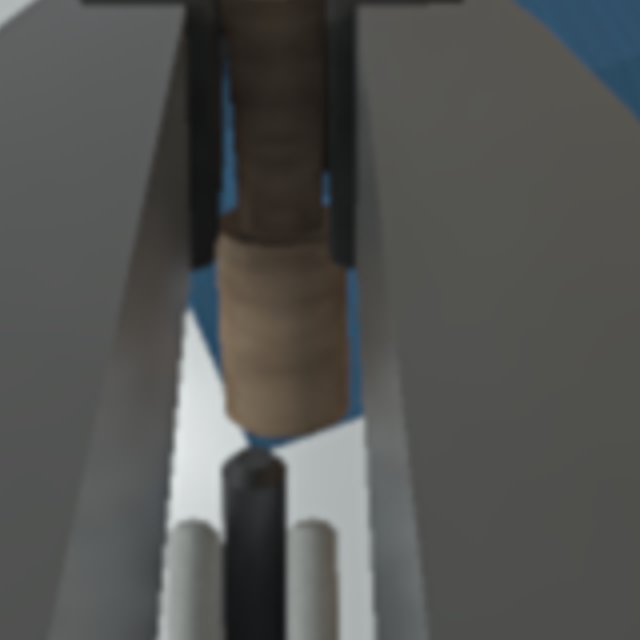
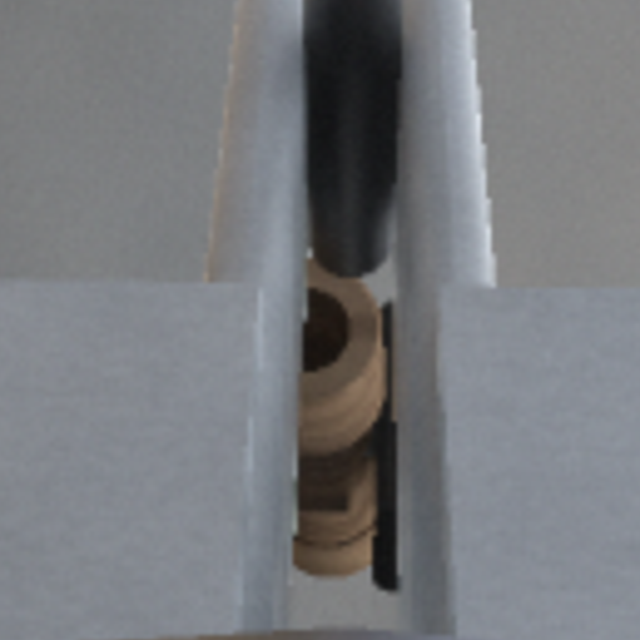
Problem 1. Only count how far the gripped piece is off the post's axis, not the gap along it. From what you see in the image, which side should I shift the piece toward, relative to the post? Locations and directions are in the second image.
The right

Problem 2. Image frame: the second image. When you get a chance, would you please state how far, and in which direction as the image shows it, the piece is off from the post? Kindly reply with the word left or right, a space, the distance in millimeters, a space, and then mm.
left 2.7 mm

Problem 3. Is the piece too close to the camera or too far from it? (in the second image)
Too close

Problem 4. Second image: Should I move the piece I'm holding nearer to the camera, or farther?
I should move it farther.

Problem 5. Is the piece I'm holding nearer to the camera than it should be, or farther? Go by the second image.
It's nearer than it should be.

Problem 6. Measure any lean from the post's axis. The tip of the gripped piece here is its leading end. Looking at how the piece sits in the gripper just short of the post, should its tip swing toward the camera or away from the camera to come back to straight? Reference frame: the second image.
Its tip should swing 7° away from the camera.

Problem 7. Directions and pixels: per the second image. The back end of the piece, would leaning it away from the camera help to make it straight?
No

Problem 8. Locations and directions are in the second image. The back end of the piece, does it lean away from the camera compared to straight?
Yes
